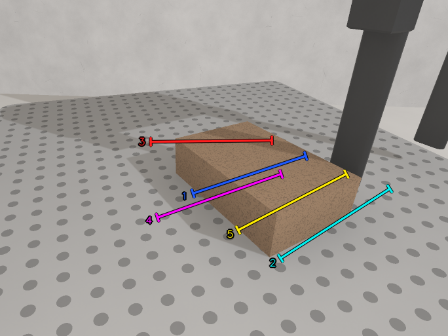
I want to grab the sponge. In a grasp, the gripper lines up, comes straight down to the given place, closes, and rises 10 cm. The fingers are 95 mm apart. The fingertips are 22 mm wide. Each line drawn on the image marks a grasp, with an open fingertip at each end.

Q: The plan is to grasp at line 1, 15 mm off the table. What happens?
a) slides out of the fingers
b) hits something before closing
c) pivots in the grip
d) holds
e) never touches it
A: d
